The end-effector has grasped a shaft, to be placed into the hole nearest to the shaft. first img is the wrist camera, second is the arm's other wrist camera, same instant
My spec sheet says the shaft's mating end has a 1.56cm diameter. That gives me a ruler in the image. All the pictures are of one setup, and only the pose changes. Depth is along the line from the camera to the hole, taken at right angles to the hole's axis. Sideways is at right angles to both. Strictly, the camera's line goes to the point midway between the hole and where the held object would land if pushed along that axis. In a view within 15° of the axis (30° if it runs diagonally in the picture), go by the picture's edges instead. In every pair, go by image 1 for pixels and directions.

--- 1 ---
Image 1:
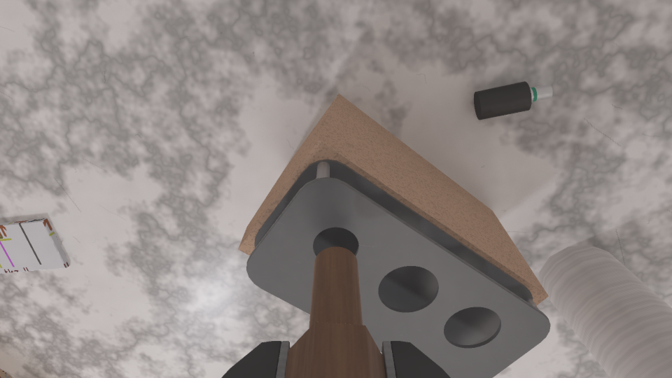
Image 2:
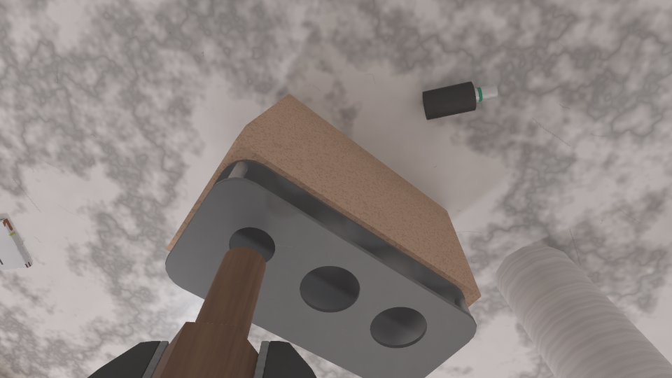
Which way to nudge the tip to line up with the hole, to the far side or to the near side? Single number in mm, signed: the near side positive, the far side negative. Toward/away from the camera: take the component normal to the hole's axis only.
-1.9

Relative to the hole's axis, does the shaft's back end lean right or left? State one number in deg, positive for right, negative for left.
0

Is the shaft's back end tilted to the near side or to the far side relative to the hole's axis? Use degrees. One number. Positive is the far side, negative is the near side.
0
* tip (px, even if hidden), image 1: (336, 261)
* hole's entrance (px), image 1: (335, 246)
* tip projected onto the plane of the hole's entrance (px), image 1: (336, 242)

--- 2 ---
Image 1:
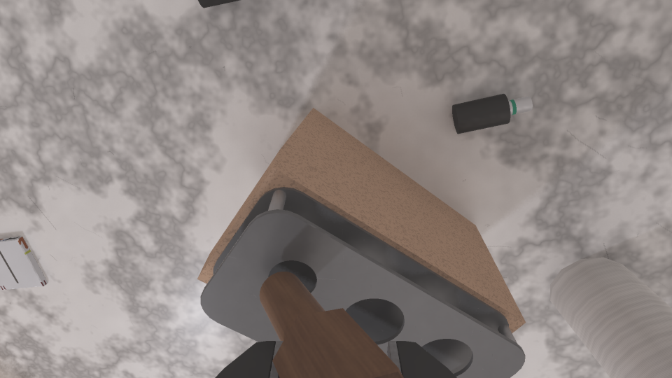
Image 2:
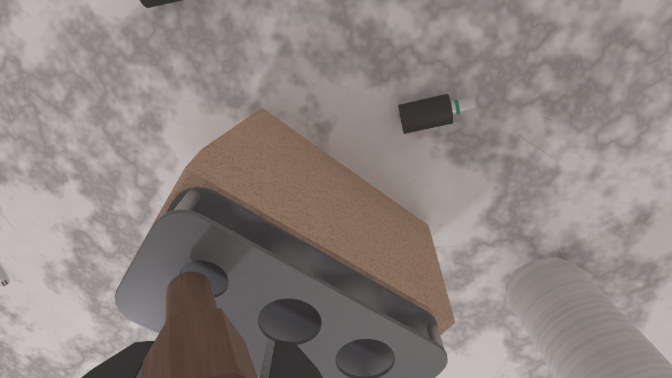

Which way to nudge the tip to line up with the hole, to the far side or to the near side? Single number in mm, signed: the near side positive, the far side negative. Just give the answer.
2.0

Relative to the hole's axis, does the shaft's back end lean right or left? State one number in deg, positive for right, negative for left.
20

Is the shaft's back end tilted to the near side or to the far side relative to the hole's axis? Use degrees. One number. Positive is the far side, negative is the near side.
-21
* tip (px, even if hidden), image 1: (279, 290)
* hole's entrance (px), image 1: (292, 280)
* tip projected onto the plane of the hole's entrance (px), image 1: (281, 282)

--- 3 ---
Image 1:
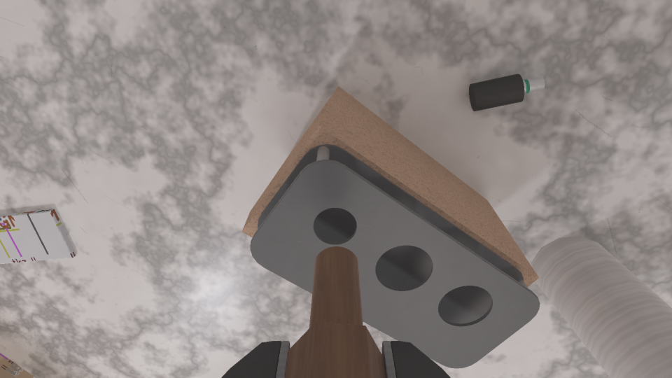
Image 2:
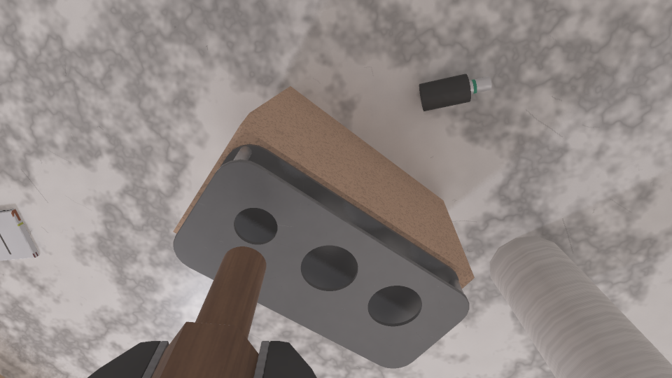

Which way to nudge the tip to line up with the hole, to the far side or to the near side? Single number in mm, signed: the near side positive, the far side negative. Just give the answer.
0.7

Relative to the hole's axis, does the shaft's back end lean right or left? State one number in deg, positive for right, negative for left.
0

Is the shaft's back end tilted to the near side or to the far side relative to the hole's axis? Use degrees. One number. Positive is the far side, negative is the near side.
0
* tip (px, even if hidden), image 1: (336, 261)
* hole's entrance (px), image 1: (335, 226)
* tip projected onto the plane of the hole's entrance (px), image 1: (336, 228)

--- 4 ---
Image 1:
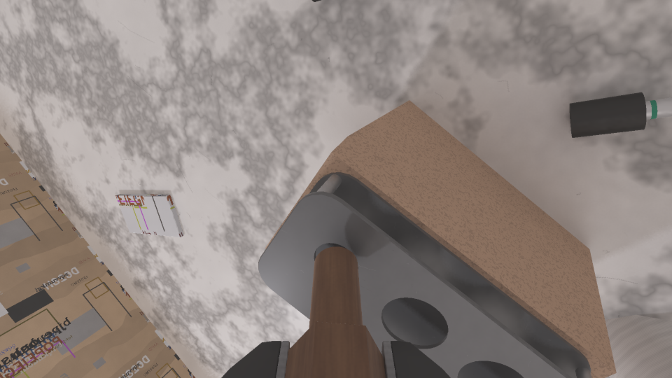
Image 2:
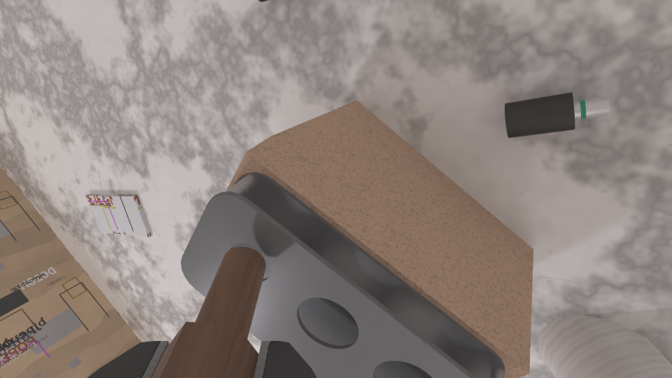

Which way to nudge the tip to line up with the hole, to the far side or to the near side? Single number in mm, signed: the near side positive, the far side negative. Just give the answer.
-5.4

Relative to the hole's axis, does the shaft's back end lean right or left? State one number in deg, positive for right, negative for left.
19

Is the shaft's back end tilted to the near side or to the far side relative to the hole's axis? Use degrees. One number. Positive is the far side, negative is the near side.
-10
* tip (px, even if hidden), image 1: (336, 261)
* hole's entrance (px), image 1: (335, 263)
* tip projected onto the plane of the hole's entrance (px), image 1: (340, 253)

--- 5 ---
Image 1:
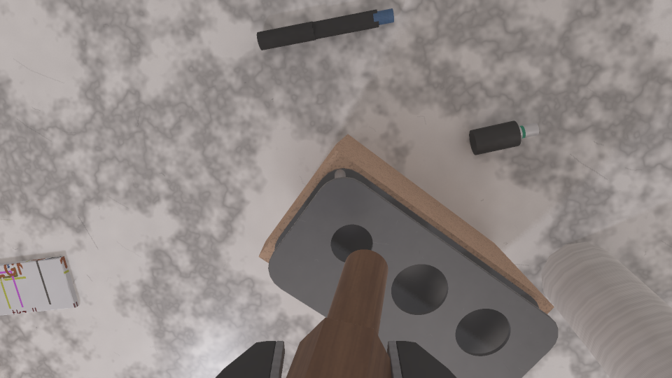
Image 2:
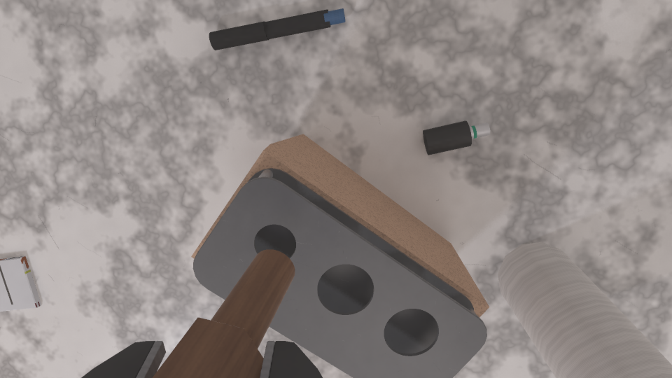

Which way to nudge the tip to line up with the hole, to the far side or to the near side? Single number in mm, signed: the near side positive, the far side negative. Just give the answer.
-2.4

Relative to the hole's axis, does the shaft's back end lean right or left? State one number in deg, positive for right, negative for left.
-14

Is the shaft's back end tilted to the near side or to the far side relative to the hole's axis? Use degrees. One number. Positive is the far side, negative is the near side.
8
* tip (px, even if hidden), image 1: (367, 265)
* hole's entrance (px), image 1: (351, 244)
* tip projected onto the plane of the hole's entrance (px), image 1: (362, 237)
